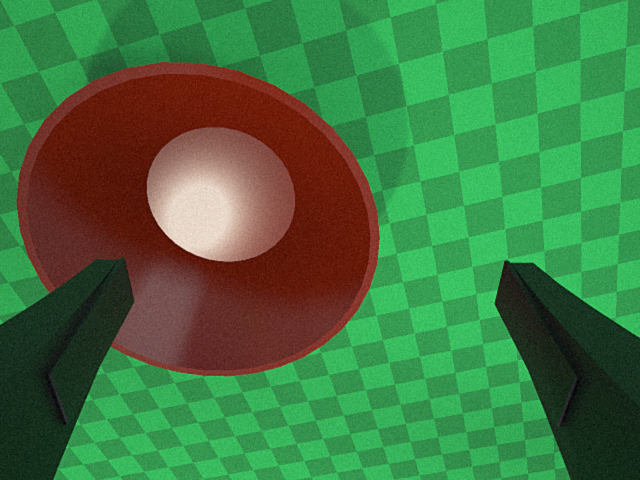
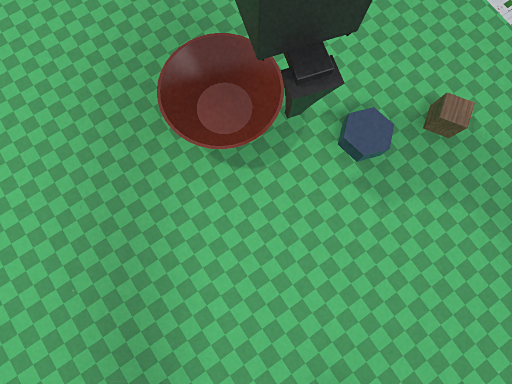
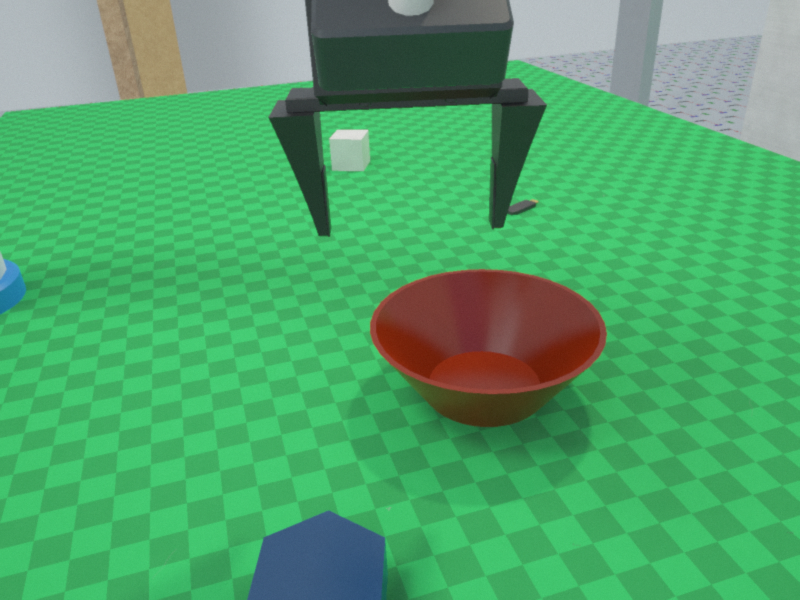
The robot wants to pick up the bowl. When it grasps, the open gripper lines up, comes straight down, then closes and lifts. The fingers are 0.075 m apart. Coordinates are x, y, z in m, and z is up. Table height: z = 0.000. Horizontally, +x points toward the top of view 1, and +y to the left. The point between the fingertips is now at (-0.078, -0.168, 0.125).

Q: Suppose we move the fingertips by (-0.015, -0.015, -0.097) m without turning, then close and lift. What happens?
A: It swings in the fingers, since they grip too far from its center of mass.
